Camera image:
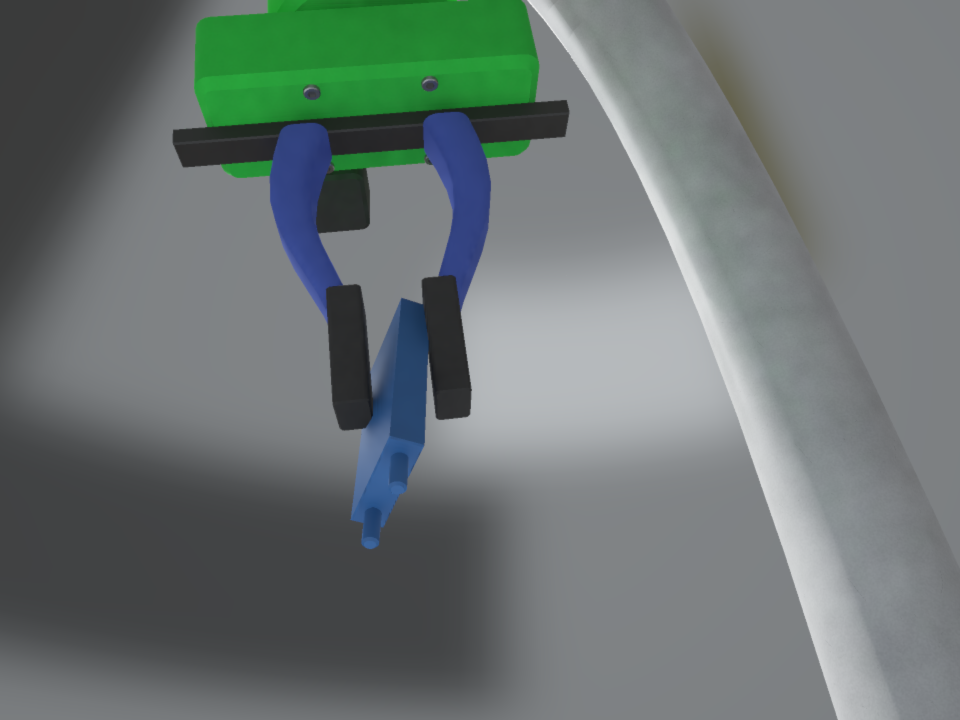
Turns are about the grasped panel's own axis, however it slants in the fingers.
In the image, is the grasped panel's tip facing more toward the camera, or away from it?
toward
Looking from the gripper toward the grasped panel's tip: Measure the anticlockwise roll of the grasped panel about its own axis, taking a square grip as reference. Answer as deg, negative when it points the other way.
23
